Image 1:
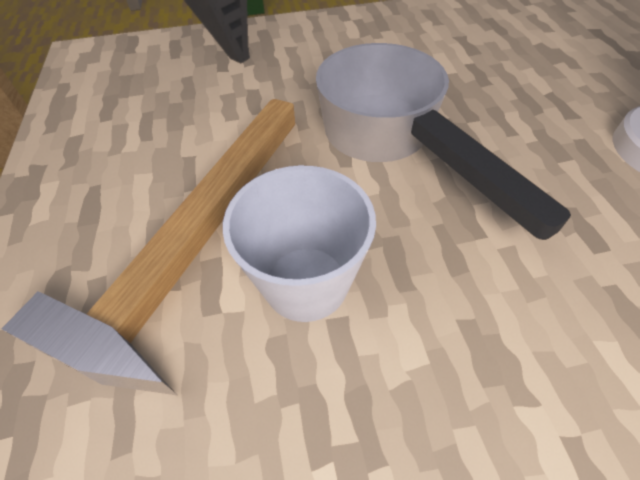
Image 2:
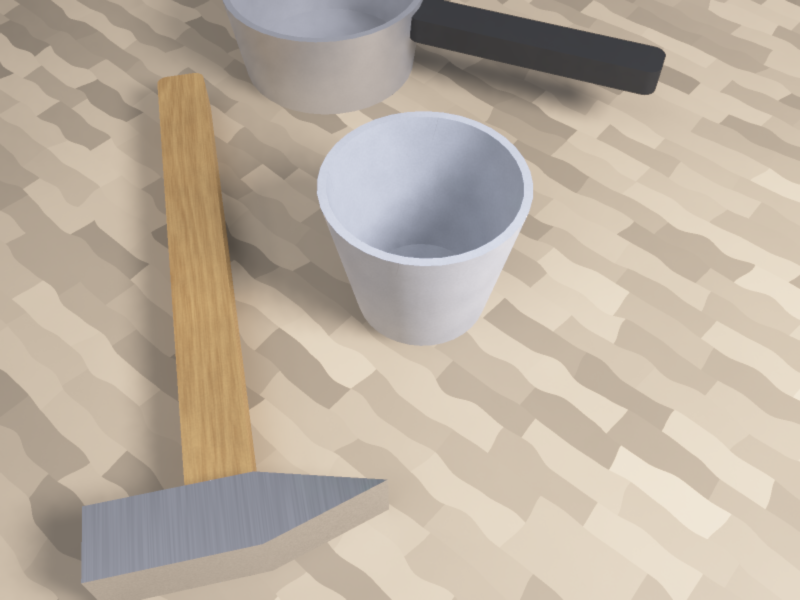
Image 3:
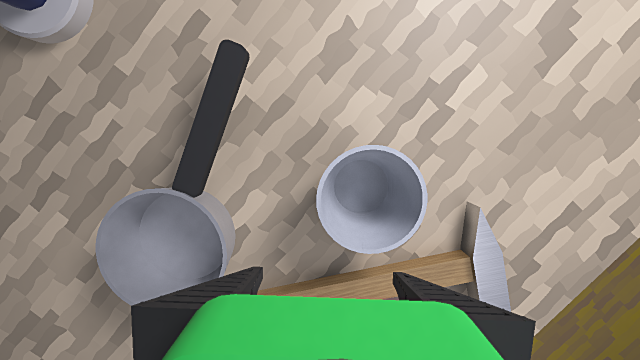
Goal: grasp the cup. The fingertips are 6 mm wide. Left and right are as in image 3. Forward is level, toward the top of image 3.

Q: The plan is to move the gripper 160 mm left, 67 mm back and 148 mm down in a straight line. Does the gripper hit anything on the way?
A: Yes
